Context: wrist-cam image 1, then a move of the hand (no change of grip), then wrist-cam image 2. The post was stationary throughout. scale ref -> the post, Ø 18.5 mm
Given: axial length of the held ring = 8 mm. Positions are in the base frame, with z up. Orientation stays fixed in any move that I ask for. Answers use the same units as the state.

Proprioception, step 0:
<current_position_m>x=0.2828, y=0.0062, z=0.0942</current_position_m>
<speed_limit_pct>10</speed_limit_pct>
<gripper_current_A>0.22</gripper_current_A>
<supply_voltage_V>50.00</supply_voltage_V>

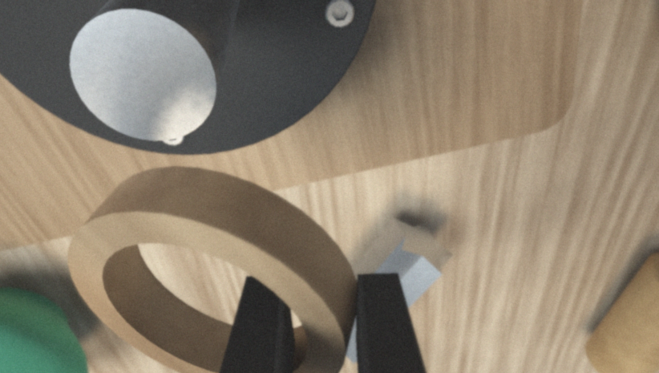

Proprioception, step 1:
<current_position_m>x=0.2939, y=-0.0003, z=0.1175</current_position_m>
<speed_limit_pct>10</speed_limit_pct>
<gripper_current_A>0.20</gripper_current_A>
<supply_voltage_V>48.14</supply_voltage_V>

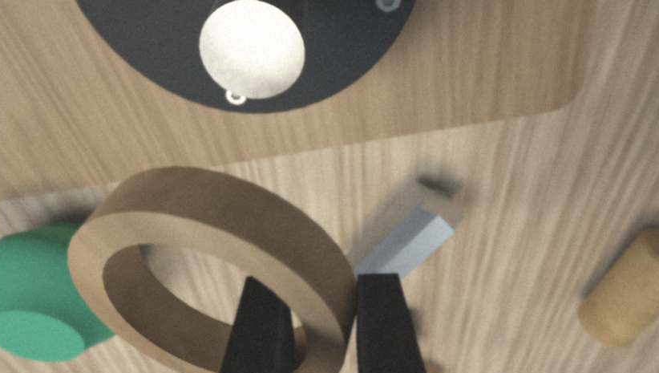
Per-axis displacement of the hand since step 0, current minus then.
x=0.0111, y=-0.0065, z=0.0233

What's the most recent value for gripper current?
0.20 A

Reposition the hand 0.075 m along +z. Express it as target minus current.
x=0.0000, y=0.0000, z=0.0750
